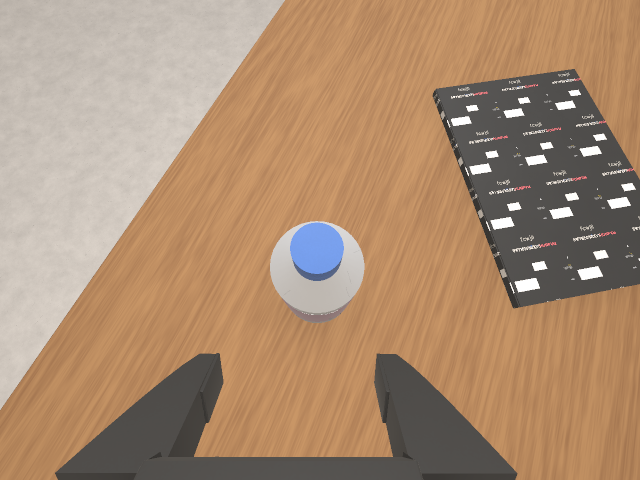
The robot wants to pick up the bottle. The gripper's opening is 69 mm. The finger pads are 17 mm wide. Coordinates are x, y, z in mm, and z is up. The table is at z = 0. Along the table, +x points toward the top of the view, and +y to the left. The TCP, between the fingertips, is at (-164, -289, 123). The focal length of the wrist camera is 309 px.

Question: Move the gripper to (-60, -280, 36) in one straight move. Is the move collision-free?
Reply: No

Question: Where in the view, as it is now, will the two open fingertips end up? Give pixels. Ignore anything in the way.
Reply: (255, 223) and (338, 224)

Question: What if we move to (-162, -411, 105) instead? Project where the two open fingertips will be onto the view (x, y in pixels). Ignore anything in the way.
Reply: (471, 361) and (606, 361)

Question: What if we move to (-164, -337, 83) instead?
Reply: (325, 363) and (445, 363)
